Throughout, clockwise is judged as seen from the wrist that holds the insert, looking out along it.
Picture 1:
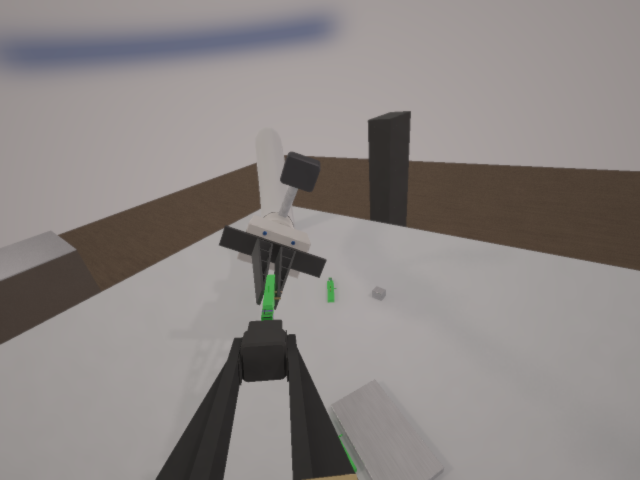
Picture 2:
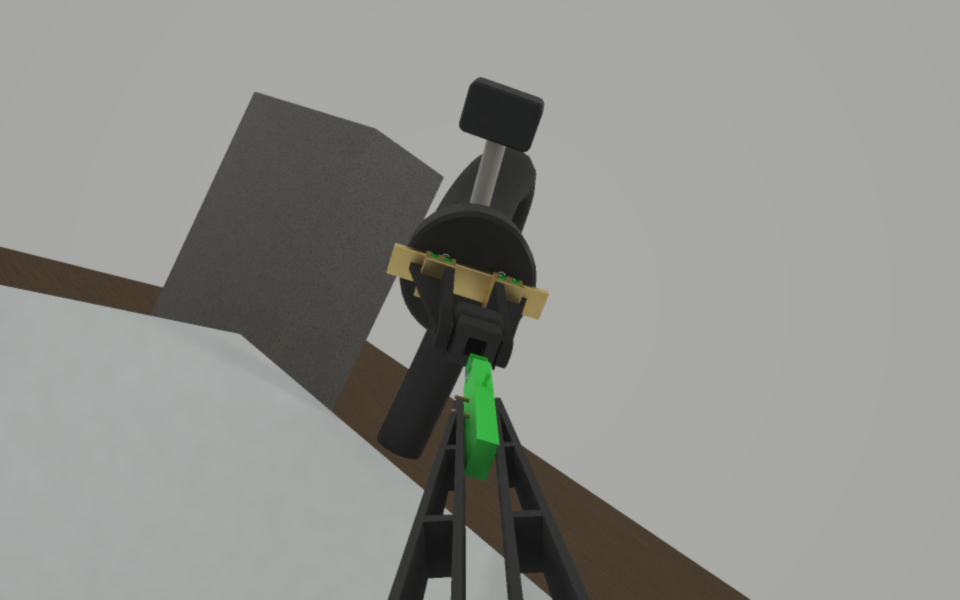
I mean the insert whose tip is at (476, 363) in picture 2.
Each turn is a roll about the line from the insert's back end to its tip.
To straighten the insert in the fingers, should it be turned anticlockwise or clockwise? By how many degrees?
21° anticlockwise

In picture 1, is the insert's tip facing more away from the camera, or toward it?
Toward

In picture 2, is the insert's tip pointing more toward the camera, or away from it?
Away
